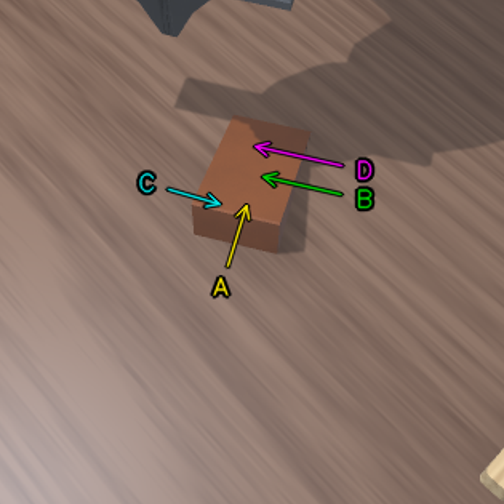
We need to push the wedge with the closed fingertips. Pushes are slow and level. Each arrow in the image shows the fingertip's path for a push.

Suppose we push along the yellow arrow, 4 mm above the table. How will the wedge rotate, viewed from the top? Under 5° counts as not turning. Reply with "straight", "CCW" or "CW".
straight
